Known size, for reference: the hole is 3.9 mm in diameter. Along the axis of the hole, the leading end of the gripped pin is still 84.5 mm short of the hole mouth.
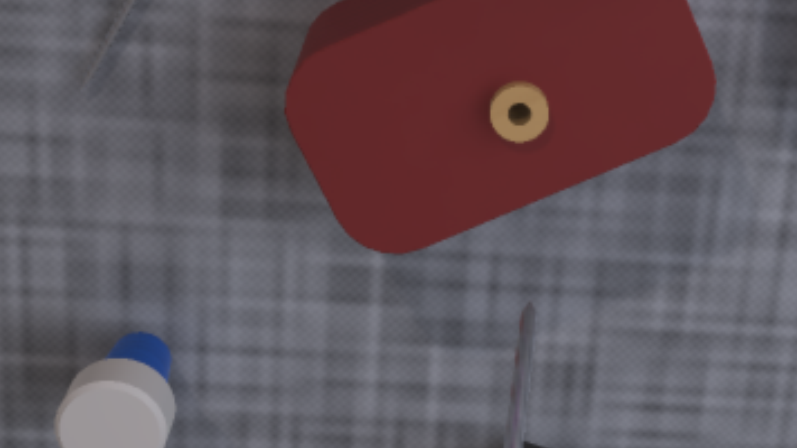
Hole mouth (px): (519, 114)
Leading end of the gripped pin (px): (530, 302)
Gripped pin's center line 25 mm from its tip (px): (514, 438)
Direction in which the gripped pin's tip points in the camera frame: [0.03, -0.45, 0.89]
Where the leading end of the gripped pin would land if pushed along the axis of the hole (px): (510, 79)
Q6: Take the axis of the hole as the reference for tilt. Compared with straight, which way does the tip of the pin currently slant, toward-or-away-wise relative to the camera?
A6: Toward the camera
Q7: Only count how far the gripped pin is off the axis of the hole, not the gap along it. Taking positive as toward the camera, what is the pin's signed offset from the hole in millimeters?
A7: +6.1 mm
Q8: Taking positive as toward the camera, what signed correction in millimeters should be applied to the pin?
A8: -6.1 mm
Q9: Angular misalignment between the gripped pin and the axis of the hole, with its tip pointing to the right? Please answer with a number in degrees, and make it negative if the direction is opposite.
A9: 6
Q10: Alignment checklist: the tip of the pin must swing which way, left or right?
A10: left
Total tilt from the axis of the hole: 9°
